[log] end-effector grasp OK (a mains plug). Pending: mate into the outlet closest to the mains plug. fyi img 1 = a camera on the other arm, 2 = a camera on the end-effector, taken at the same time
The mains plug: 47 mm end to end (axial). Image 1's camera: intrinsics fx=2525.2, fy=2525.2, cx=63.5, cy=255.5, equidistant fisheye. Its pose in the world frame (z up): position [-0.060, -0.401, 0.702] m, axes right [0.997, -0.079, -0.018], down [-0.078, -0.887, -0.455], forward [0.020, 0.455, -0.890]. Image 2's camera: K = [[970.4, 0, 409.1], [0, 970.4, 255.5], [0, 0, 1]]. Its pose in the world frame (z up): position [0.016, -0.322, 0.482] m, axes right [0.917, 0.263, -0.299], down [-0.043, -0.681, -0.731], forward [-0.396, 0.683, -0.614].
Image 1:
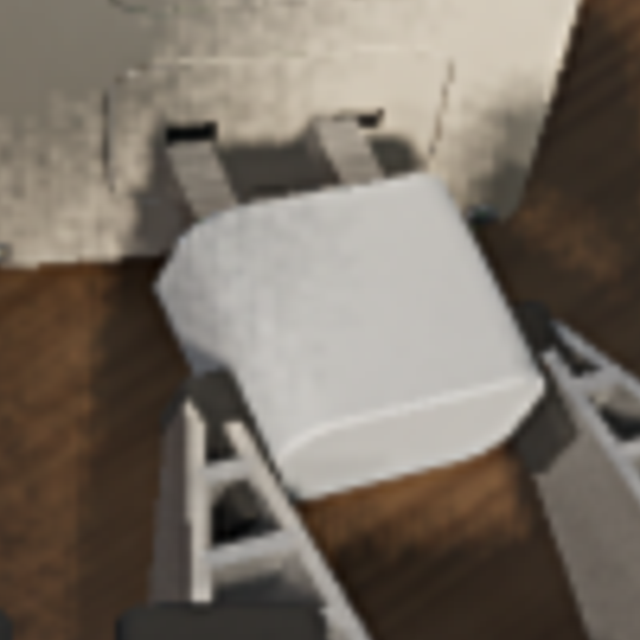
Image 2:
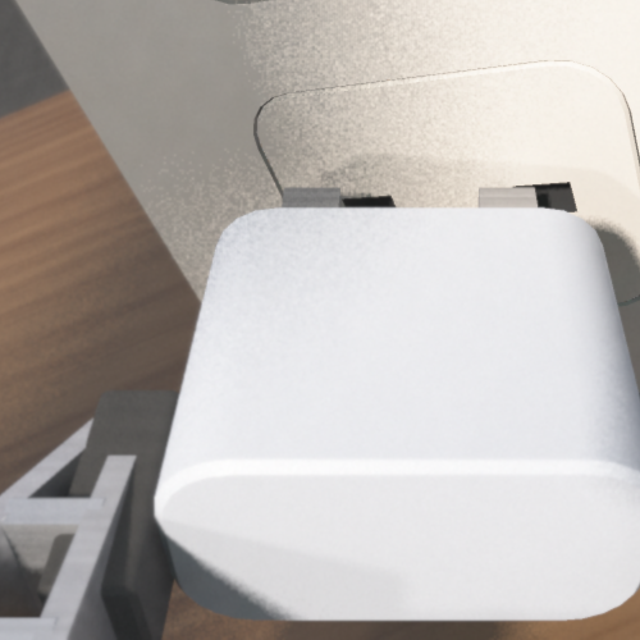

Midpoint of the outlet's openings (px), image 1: (275, 126)
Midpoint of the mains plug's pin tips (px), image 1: (255, 137)
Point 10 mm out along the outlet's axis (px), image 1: (284, 192)
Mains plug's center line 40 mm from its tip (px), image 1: (379, 399)
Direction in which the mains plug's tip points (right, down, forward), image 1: [-0.35, -0.83, 0.44]
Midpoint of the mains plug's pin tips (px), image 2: (409, 199)
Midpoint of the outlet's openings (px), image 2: (455, 205)
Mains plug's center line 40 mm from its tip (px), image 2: (409, 484)
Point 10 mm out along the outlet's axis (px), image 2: (434, 262)
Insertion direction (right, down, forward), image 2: [0.26, -0.68, 0.68]
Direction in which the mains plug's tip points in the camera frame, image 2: [0.00, -0.64, 0.77]
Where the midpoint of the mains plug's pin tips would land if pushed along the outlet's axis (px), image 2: (418, 178)
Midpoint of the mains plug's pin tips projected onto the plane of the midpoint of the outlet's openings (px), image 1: (251, 111)
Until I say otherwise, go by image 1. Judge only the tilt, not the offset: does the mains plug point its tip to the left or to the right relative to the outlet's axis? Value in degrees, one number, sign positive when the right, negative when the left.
-16.0
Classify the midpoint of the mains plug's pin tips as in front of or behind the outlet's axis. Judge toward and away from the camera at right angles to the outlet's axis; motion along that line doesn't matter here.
In front
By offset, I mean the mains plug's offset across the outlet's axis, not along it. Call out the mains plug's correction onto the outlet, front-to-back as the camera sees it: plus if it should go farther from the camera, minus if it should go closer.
+5 mm
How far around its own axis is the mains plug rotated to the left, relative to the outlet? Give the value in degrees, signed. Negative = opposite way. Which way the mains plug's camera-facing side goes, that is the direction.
-17.4
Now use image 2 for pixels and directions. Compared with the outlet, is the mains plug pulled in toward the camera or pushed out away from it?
Pulled in
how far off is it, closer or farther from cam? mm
closer, 2 mm
